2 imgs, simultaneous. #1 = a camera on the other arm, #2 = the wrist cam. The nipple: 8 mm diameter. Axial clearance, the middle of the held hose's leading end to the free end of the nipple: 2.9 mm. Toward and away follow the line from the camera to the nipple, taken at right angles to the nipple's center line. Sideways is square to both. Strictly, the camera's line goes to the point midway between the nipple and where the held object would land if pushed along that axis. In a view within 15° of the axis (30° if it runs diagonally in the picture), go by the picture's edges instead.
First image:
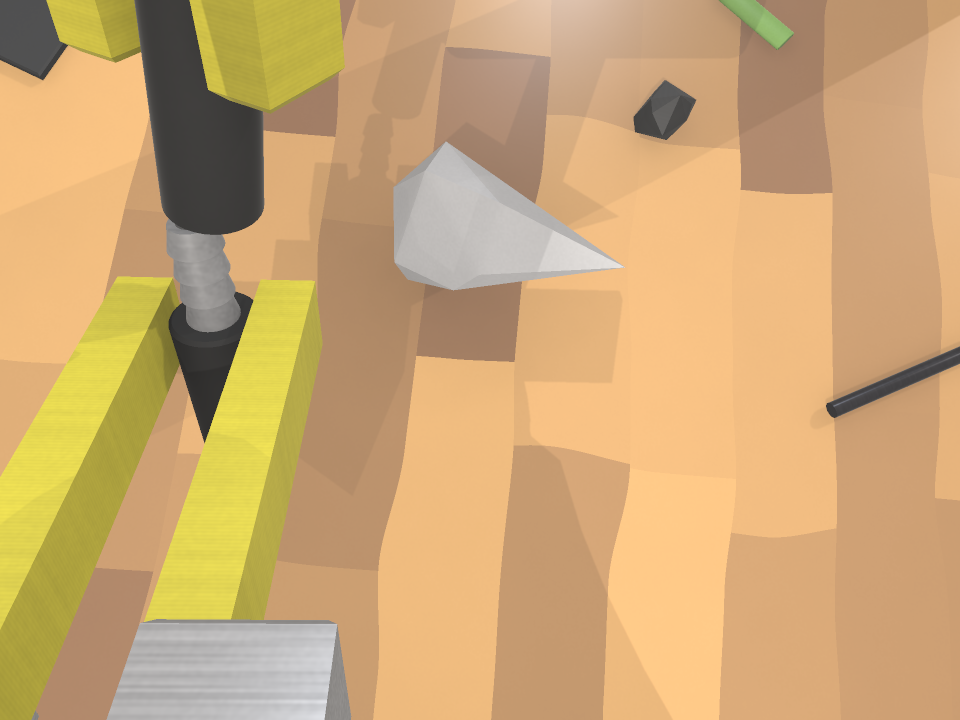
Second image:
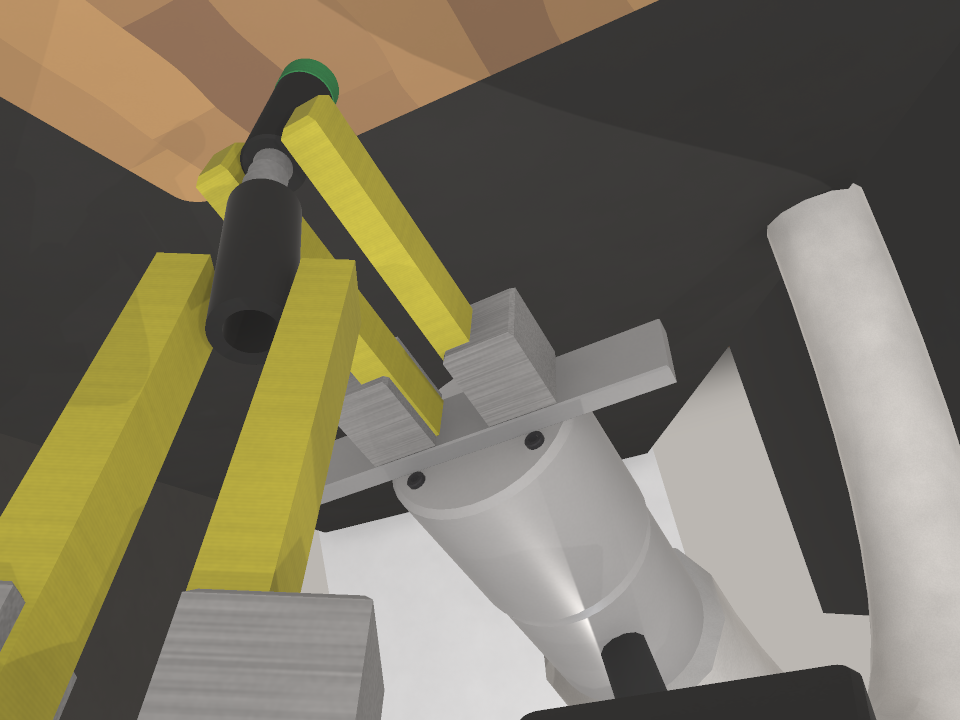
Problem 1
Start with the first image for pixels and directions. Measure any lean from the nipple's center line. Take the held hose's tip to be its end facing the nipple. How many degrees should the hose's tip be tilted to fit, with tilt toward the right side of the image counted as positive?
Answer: 7°

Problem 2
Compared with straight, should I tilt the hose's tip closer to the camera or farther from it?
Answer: Closer to the camera.
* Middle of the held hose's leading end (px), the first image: [213, 204]
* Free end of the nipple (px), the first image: [189, 221]
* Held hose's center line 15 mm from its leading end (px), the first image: [206, 105]
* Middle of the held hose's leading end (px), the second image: [264, 210]
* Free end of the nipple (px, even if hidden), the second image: [252, 210]
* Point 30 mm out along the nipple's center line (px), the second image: [205, 311]
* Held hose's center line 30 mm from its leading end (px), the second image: [253, 312]
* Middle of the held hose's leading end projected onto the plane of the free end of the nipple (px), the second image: [268, 202]
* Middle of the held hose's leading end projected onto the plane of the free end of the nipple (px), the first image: [217, 222]
